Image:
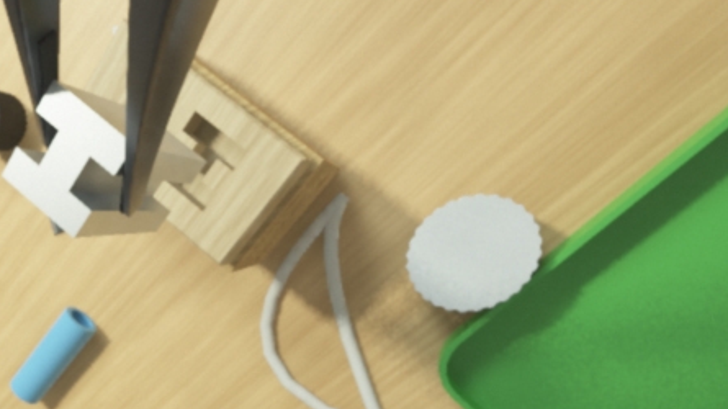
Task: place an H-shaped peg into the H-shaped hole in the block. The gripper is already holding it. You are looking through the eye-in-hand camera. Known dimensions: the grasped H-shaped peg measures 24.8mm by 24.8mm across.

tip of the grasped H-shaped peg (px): (150, 173)
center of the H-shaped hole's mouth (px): (199, 161)
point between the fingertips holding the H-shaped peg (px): (90, 176)
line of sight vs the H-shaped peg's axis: 21°
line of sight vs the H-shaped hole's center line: 17°
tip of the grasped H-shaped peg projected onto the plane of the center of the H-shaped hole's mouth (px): (199, 180)
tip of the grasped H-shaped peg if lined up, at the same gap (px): (149, 151)
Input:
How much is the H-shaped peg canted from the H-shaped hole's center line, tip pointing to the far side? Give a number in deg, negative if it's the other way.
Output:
0
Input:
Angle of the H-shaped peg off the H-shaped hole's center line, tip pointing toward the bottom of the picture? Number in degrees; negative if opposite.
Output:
0
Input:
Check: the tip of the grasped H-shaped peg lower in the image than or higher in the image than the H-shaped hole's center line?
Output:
lower
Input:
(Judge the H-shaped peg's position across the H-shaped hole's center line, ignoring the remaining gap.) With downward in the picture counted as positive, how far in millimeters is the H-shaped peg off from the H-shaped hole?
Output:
+6 mm
